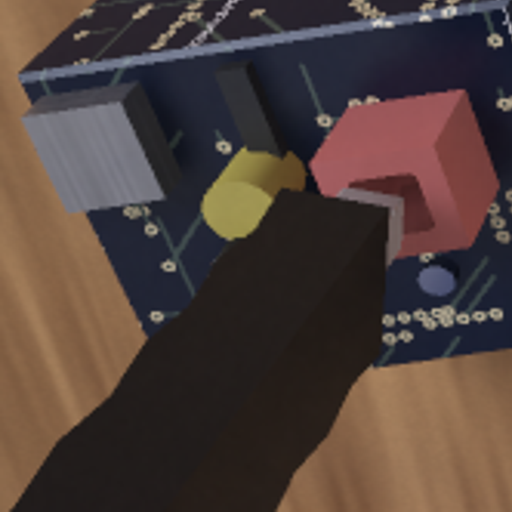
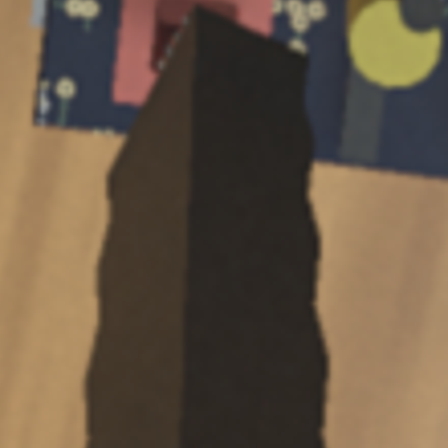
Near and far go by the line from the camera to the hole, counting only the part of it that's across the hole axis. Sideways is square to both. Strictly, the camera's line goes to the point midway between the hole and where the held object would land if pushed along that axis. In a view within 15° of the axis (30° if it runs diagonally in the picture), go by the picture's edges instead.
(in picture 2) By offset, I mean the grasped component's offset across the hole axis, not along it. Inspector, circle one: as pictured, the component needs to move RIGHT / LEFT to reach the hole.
Left
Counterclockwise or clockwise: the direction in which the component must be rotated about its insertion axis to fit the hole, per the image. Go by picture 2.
counterclockwise
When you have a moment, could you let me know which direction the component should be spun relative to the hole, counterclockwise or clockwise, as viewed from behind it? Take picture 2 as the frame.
Counterclockwise
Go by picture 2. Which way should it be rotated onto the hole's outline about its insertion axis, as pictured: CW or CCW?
CCW
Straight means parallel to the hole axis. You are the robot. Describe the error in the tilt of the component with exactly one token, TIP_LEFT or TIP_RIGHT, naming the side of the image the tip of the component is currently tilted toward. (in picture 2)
TIP_LEFT
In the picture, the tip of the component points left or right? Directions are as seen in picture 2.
left
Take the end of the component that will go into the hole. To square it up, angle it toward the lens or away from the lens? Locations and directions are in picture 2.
Away from the lens
